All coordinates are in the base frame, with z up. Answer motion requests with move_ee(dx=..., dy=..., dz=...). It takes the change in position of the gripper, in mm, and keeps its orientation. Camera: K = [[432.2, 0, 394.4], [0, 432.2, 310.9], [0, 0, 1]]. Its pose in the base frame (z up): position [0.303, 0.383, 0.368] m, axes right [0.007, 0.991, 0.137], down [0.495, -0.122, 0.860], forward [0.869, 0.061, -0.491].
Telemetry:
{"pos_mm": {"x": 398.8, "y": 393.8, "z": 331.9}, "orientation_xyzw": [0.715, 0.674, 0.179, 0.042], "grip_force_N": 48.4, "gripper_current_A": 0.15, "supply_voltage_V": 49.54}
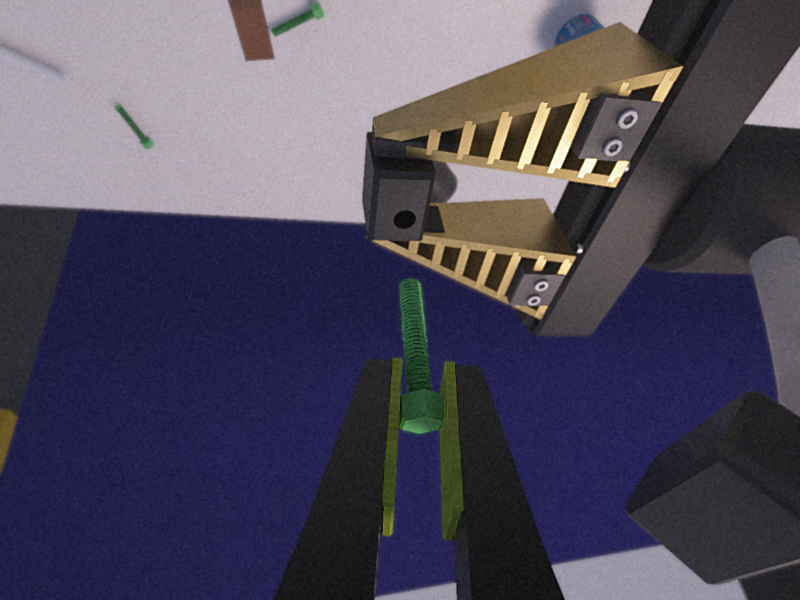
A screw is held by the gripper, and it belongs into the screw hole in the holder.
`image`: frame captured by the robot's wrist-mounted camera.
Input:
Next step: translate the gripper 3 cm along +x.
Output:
move_ee(dx=30.0, dy=0.0, dz=0.0)

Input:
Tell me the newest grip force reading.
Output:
48.4 N

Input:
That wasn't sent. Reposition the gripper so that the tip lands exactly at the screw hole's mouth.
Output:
move_ee(dx=6.9, dy=3.1, dz=-29.3)
